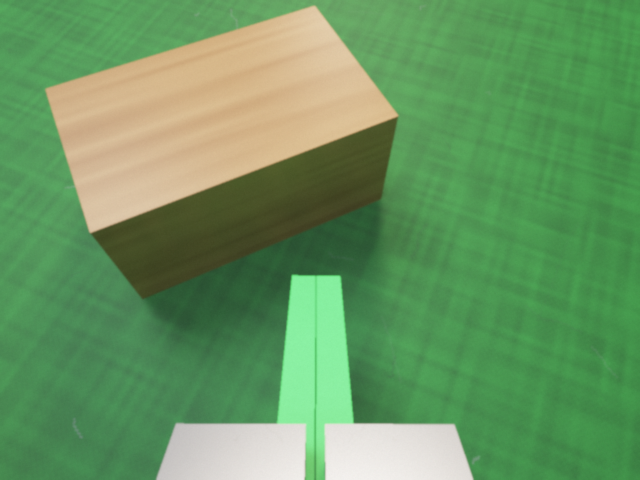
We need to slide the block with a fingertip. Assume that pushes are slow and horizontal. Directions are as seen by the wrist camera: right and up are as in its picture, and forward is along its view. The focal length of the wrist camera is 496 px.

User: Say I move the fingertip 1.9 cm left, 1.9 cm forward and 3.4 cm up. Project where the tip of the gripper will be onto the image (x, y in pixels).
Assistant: (243, 171)

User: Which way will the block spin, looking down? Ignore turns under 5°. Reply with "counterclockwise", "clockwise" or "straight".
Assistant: straight
